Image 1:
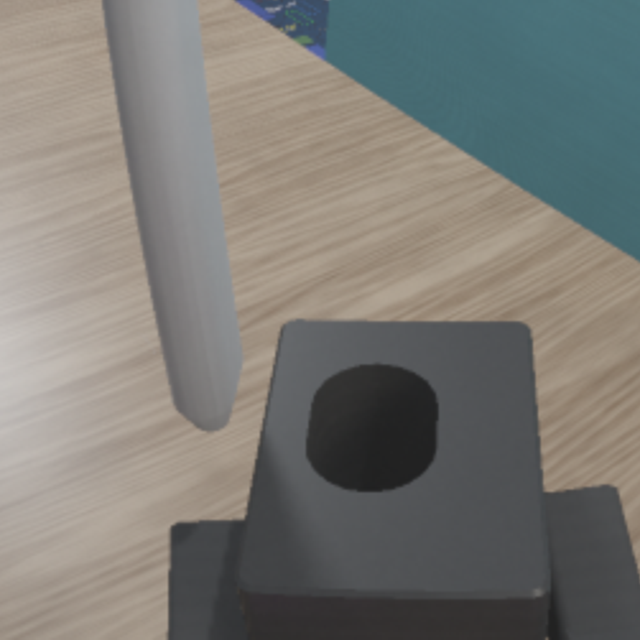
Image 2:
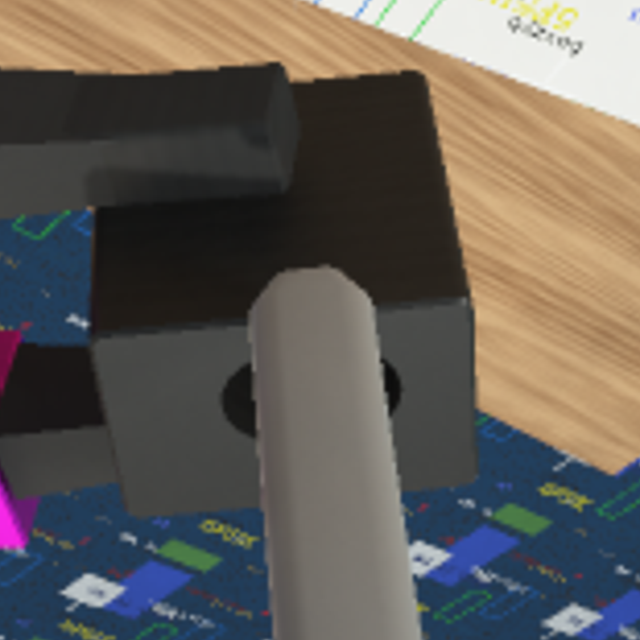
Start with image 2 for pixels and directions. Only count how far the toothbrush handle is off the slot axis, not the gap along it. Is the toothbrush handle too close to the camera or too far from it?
Too close
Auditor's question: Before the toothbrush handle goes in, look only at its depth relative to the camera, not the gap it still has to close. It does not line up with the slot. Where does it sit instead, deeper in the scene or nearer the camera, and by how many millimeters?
Nearer the camera, 16 mm
